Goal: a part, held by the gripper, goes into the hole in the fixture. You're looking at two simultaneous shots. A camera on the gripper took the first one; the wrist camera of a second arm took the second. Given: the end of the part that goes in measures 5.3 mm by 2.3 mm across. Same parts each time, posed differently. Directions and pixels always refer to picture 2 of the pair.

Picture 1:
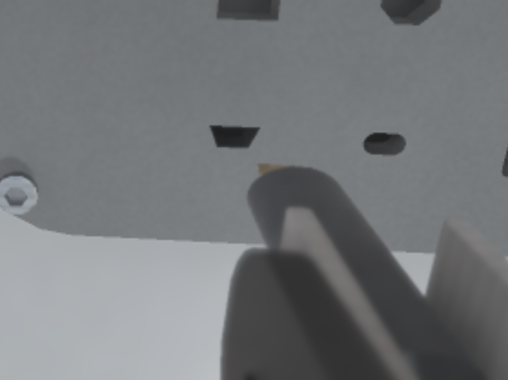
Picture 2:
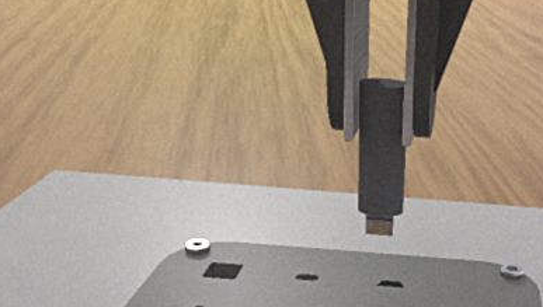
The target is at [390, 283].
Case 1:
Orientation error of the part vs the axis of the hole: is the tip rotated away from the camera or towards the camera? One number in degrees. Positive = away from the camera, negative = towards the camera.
0
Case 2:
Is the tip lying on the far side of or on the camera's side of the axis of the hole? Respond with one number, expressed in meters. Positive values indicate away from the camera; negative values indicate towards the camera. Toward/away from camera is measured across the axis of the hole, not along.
-0.0005
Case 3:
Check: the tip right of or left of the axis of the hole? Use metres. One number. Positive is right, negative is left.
-0.0025

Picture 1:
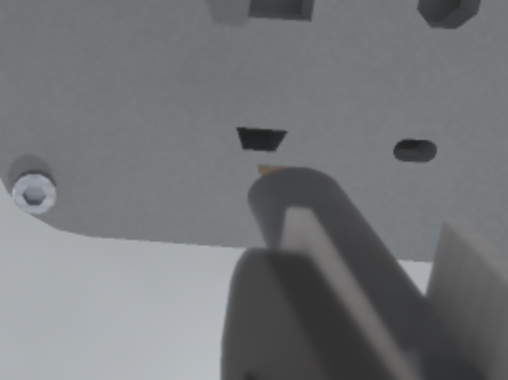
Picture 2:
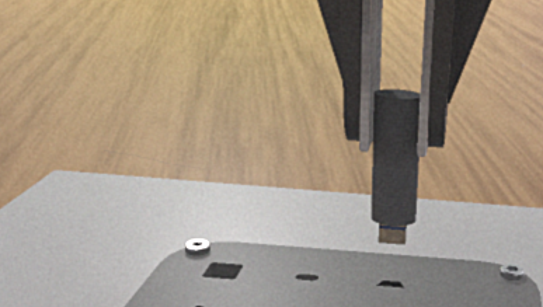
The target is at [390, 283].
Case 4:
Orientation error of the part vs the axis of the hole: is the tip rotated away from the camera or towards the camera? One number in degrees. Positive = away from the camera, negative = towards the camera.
0
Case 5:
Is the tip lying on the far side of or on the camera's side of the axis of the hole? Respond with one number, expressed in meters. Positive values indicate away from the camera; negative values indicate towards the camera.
0.0000
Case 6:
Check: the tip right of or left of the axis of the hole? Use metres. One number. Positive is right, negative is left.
0.0000

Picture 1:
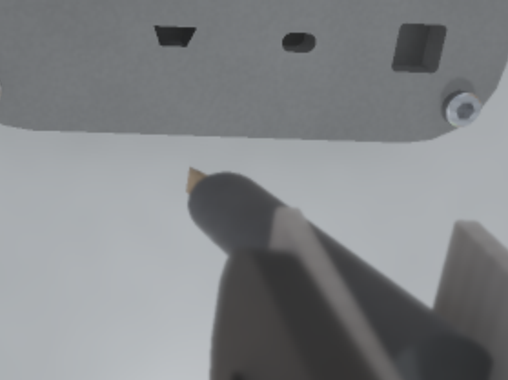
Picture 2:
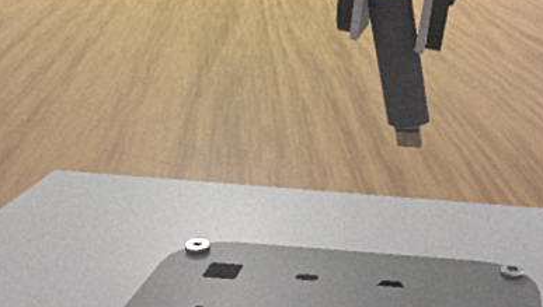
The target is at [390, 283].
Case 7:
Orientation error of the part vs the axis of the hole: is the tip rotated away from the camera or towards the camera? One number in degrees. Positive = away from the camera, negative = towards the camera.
1
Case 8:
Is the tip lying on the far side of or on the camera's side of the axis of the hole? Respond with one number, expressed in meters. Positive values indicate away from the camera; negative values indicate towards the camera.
0.0087
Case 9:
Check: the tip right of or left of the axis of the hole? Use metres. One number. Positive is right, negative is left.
0.0030

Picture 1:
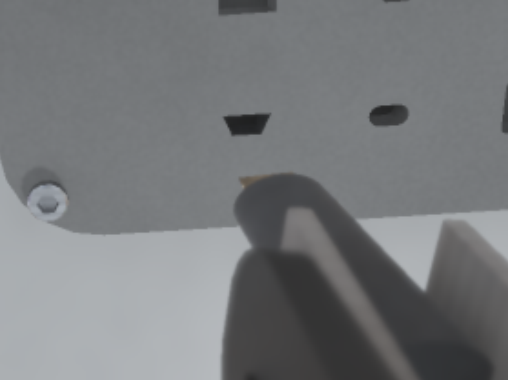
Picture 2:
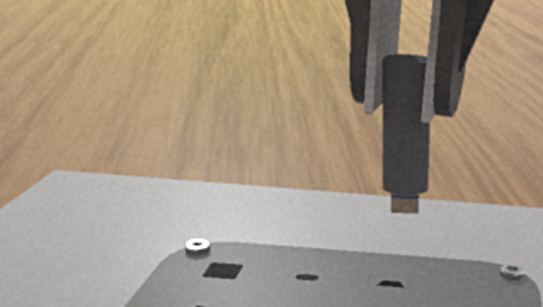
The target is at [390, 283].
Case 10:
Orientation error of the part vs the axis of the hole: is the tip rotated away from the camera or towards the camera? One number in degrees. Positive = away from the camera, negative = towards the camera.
2
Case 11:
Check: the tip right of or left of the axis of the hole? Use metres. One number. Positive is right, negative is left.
0.0021
